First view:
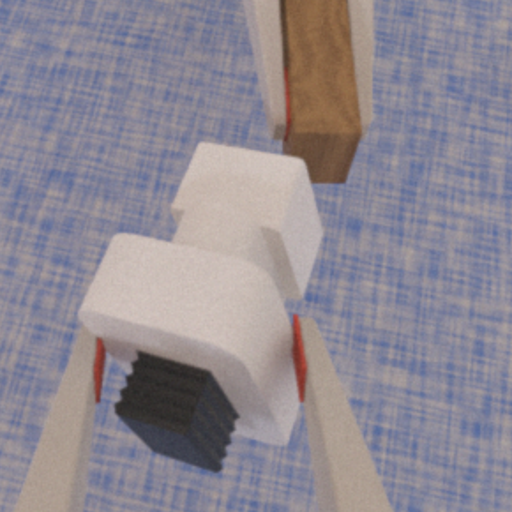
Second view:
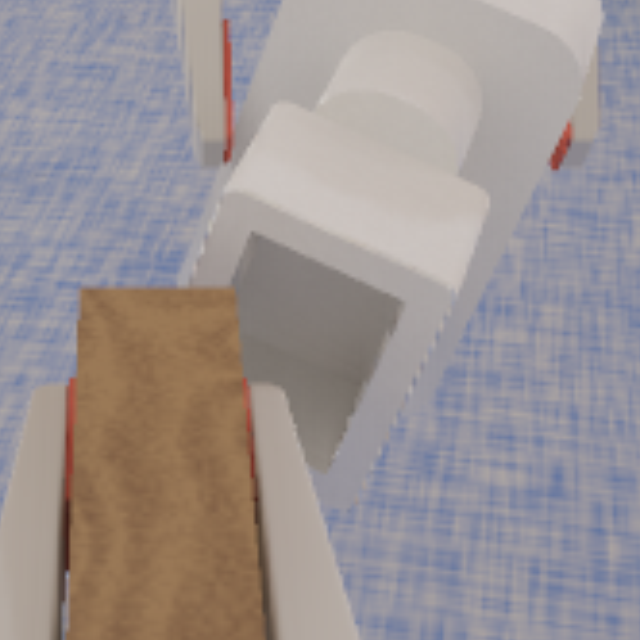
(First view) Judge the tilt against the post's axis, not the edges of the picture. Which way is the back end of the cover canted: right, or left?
It's canted left.

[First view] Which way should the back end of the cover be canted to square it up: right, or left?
It should be canted right.

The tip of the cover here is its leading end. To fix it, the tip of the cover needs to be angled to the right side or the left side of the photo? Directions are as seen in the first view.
It needs to be angled to the left side.

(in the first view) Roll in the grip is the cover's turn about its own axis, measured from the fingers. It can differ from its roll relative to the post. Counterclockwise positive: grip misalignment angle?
+15.9°

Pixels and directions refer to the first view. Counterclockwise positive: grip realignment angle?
-15.9°

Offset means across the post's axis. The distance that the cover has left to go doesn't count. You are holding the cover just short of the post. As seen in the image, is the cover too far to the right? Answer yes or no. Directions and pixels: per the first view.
No

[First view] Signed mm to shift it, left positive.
-12.3 mm

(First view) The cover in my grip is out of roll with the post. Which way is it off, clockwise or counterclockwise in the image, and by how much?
Counterclockwise, by 15.8°.
